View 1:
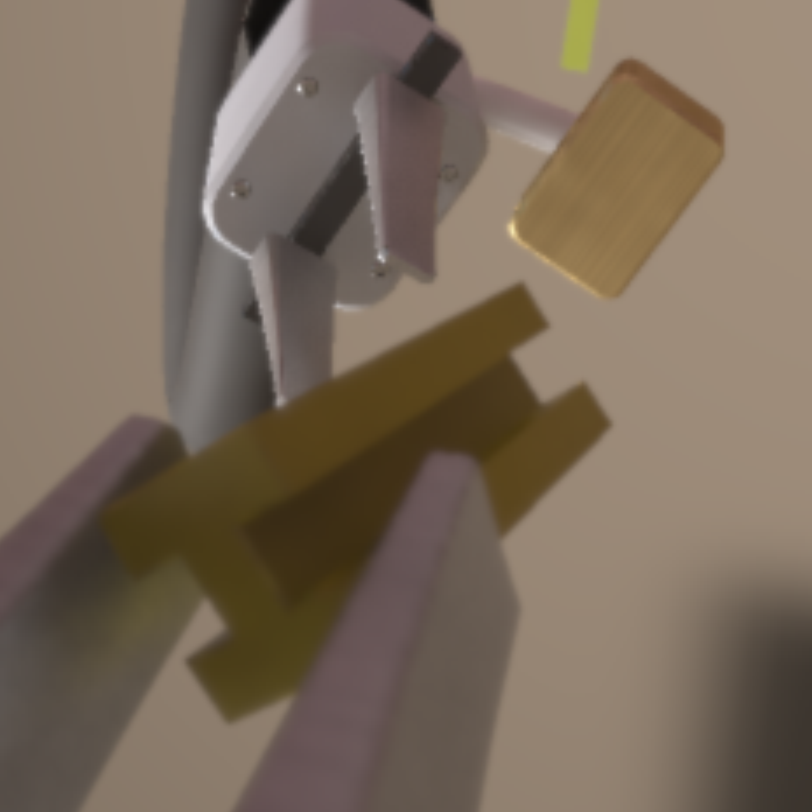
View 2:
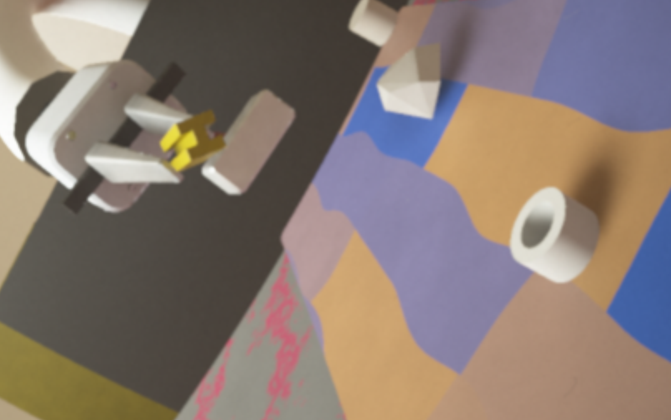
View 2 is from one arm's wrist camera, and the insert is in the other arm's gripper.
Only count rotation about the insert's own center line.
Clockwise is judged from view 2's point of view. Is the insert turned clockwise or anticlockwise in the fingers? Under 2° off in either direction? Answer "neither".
Clockwise
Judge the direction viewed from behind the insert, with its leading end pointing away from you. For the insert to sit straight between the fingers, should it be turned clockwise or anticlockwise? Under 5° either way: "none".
Clockwise
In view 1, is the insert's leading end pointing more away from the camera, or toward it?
Away
